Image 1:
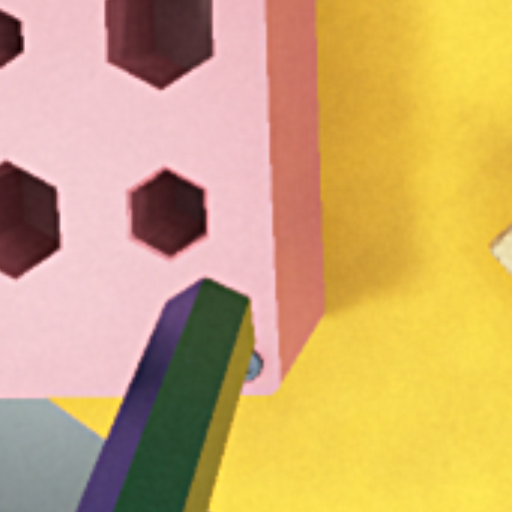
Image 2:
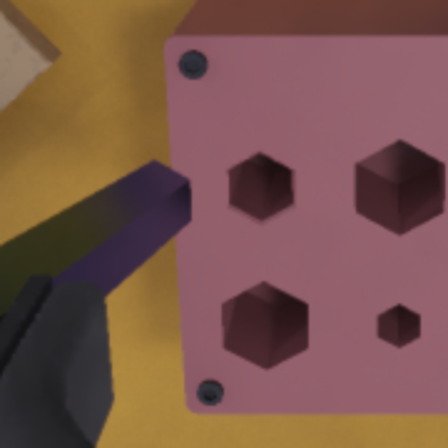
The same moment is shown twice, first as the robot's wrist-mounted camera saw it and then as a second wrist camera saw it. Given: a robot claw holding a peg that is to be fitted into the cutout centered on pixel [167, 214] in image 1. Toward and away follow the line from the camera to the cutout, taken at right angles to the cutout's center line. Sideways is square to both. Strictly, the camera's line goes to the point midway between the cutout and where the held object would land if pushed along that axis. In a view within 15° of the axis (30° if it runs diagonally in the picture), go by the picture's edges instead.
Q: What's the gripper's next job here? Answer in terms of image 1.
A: Tilt the peg's back end 2.8° to the left and 11.6° toward the top of the picture, pivoting on its leading end. Move the peg 14 mm to the left and 10 mm toward the top of the picture. Then push it straight in.
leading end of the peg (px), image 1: (211, 320)
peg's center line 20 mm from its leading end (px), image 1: (186, 388)
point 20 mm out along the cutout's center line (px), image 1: (133, 236)
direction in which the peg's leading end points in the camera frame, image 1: [-0.05, -0.52, 0.86]
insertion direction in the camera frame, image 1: [0.00, -0.33, 0.94]
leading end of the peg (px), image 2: (156, 199)
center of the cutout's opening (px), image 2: (260, 188)
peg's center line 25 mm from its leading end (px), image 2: (116, 227)
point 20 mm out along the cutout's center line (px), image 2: (250, 226)
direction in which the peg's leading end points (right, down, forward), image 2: [0.05, -0.13, 0.99]
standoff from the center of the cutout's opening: 32 mm
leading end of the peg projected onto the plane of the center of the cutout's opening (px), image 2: (185, 140)
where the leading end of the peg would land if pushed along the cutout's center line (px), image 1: (255, 272)
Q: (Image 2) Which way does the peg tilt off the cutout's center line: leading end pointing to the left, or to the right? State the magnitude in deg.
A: 6.8° right
